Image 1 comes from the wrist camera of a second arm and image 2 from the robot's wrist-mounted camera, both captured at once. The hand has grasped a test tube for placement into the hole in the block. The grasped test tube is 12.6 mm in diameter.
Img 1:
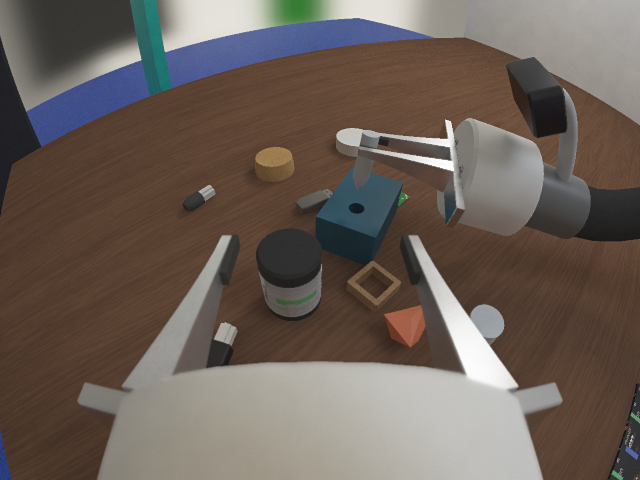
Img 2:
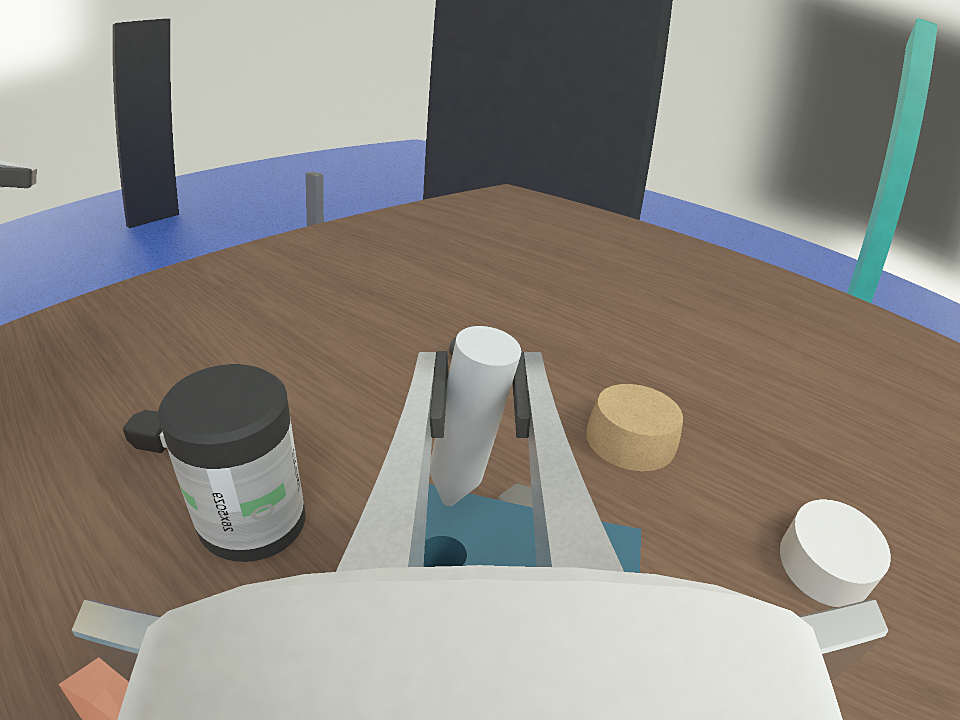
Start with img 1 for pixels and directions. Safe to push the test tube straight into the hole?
No. Tilt the test tube's top 6 degrees left and 7 degrees to the near side, pivoting on its tip. Move the test tube 1 mm right and 1 mm to the near side. Then slide it straight in.

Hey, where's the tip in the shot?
[357, 188]

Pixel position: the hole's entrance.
[356, 208]

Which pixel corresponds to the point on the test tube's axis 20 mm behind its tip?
[363, 166]

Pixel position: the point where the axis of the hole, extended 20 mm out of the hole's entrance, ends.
[358, 189]

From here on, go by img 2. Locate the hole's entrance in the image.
[442, 553]

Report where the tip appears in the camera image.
[448, 501]

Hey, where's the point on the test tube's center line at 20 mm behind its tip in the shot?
[462, 445]

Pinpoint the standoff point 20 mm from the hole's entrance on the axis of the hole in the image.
[445, 502]

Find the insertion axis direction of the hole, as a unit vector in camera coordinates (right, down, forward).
[-0.08, 0.86, 0.50]

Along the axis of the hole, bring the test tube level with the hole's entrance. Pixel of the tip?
[445, 551]

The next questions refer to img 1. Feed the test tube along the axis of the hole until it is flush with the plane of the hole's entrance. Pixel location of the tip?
[355, 207]

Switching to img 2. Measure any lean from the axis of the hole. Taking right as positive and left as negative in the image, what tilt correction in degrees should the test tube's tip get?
7°
